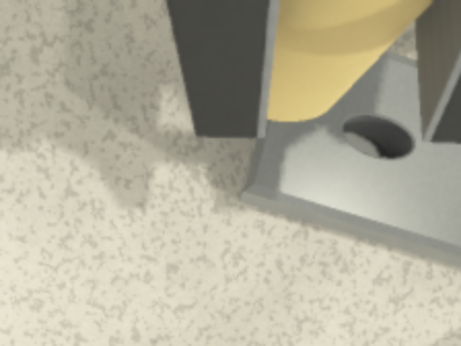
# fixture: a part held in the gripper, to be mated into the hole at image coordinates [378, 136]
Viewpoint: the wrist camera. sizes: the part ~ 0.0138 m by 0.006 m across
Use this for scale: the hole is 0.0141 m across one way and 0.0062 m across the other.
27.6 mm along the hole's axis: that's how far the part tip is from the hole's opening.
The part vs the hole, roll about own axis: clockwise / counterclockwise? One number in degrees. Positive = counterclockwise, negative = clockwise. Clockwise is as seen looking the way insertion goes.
13.6
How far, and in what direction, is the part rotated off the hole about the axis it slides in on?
13.6 degrees counterclockwise
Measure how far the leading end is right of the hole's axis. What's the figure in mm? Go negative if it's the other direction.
-20.5
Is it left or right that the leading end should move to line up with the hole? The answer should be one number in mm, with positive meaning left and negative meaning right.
-20.5
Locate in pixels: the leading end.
(287, 97)
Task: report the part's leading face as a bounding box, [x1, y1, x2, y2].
[240, 73, 333, 121]
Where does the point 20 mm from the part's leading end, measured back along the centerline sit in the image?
(311, 57)
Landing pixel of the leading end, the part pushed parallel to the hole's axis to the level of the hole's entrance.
(269, 133)
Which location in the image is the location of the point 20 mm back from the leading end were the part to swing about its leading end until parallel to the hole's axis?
(307, 54)
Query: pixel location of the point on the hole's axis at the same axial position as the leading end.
(427, 101)
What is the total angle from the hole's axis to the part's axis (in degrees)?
1.4
